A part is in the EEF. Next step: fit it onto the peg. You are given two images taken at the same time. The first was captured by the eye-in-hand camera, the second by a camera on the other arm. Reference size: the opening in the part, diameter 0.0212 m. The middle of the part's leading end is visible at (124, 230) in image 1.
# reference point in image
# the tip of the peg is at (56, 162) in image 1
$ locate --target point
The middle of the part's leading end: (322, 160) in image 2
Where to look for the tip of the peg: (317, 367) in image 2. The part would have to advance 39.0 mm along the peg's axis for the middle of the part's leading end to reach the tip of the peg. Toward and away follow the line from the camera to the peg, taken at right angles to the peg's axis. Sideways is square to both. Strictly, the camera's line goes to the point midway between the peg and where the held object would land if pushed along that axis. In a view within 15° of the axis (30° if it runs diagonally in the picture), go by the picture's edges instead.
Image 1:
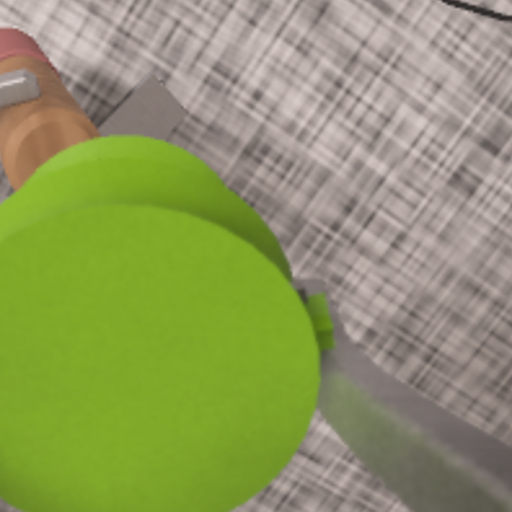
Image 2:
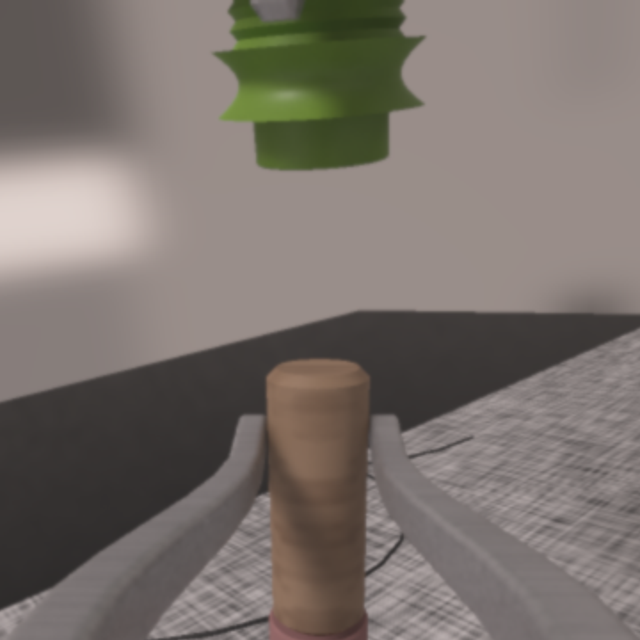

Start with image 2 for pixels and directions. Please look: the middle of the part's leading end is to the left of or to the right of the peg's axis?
right
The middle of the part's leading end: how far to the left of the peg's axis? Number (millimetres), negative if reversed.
-1
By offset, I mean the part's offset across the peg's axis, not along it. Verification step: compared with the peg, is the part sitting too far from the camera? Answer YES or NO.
YES
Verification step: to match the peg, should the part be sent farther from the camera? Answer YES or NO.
NO
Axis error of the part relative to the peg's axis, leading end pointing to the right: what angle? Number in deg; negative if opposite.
2
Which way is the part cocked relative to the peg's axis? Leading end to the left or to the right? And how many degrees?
right, 2°
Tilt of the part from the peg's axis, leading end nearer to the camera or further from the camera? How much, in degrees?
further, 13°
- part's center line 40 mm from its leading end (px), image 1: (122, 354)
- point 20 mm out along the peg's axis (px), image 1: (74, 195)
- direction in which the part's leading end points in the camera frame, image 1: [0.05, -0.45, 0.89]
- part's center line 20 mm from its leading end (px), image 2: (317, 36)
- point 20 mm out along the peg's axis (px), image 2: (317, 264)
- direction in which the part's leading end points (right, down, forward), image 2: [0.07, 0.86, 0.50]
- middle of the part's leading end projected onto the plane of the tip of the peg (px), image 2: (322, 362)
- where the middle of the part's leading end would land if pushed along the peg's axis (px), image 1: (80, 159)
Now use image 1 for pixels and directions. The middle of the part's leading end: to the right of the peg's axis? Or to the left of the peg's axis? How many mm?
right, 4 mm
